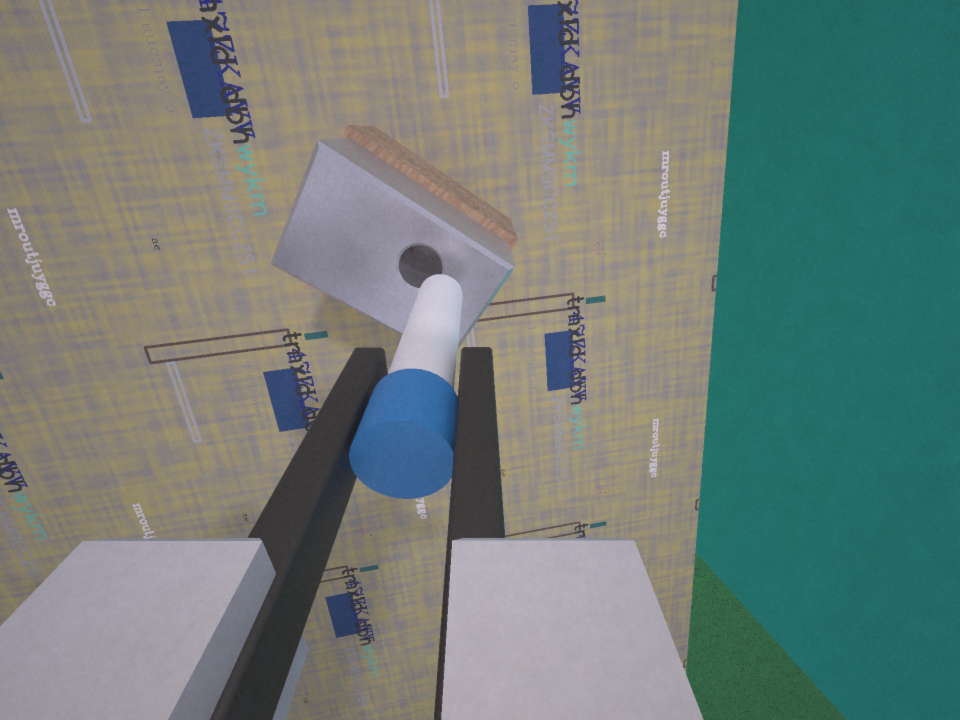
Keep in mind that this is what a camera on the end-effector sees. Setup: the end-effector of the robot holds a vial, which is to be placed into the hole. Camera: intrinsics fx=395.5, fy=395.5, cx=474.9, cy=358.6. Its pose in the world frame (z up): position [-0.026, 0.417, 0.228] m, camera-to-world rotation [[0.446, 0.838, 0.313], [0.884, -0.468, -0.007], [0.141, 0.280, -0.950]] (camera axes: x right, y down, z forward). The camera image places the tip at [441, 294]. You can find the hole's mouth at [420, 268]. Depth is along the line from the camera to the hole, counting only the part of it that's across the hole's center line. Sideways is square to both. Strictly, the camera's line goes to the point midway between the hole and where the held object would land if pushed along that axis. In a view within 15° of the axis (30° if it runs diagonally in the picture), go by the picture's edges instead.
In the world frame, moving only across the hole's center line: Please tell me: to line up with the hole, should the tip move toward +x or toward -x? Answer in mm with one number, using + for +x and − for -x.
-6.9

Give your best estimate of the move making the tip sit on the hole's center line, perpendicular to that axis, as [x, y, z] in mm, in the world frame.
[-6.9, -4.8, -0.1]

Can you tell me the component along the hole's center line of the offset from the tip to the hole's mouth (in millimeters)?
12.0 mm

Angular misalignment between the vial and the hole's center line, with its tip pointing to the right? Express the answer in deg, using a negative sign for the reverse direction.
0

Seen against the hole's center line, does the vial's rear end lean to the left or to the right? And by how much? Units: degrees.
0°

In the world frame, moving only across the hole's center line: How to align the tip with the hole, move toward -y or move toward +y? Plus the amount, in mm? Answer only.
-y, 4.8 mm

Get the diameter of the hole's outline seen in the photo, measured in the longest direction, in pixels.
45 px

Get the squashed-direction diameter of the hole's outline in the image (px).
42 px

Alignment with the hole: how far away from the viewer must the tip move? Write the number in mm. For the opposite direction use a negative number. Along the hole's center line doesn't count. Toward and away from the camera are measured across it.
-1.4

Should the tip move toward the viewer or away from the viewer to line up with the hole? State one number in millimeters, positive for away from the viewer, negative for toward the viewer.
-1.4

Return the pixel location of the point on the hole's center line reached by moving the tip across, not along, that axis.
[414, 280]

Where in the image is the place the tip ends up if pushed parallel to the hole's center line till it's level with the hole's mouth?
[444, 280]

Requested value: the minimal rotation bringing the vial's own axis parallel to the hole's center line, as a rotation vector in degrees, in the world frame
[0, 0, 0]

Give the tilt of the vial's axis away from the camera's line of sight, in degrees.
21°

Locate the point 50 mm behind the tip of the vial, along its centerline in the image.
[418, 391]
